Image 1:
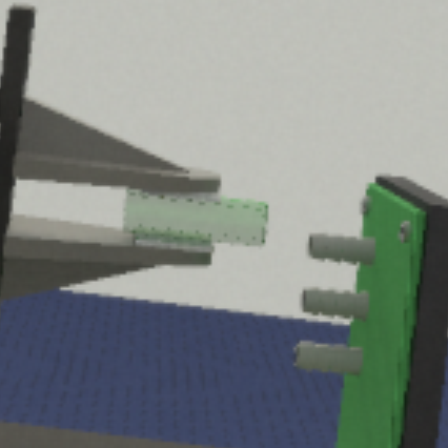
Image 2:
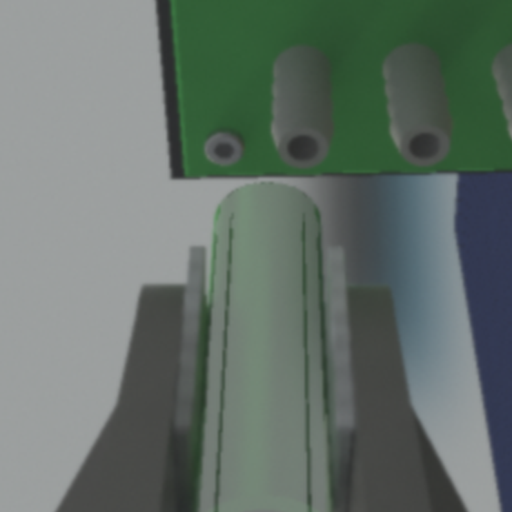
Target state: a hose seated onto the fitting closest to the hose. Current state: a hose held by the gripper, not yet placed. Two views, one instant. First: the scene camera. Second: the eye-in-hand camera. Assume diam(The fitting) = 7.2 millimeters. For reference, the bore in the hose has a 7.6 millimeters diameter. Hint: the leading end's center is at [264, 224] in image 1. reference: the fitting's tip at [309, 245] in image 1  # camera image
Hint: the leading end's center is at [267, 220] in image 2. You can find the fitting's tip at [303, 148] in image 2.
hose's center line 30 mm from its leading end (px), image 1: [144, 211]
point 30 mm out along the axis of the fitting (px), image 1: [190, 231]
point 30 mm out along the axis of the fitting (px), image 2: [305, 355]
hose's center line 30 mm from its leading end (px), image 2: [263, 483]
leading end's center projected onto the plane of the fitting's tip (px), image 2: [269, 151]
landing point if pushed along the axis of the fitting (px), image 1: [311, 230]

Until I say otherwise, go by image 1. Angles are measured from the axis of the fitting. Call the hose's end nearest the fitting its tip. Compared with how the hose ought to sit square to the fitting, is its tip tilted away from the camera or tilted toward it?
Toward it

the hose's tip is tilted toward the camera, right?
yes

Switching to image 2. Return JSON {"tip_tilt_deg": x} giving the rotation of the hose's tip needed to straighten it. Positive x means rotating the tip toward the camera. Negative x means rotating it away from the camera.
{"tip_tilt_deg": -3}

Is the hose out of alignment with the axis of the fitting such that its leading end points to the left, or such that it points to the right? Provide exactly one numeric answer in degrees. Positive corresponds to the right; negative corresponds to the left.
-1
